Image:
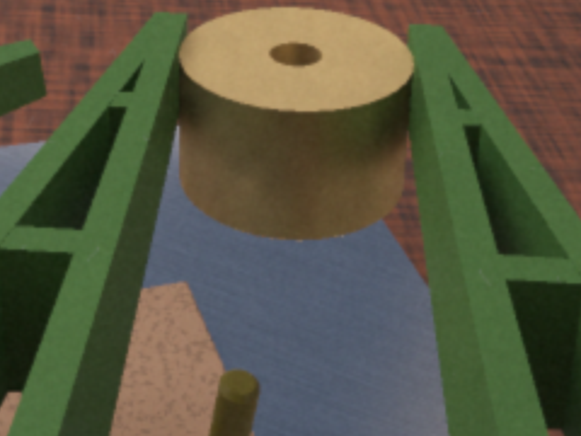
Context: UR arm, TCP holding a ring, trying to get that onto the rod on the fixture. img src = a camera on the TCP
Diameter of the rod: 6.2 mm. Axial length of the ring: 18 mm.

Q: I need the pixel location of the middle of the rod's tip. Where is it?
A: (240, 382)
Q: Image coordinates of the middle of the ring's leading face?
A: (290, 175)
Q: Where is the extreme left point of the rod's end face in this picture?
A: (225, 378)
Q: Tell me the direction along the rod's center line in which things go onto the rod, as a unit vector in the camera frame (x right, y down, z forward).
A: [-0.14, 0.87, 0.47]
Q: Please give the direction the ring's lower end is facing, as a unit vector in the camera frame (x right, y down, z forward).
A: [-0.02, 0.94, 0.35]
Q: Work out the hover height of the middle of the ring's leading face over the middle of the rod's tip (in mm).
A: 37
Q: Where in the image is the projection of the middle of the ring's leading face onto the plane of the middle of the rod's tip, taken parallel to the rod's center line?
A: (250, 367)
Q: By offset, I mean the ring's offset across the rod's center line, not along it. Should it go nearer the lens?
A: Yes
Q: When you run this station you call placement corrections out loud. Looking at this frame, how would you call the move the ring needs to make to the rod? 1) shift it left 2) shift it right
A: 1
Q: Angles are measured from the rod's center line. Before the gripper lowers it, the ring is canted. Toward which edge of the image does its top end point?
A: Left
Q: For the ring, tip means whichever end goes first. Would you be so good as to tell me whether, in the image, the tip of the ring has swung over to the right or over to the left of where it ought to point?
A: It has swung 8° over to the right.
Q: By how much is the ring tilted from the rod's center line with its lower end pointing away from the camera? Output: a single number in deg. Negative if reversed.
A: -6
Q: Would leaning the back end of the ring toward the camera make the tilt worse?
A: No
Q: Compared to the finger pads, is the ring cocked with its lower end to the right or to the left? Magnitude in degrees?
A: 0°
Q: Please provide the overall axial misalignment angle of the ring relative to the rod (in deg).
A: 10
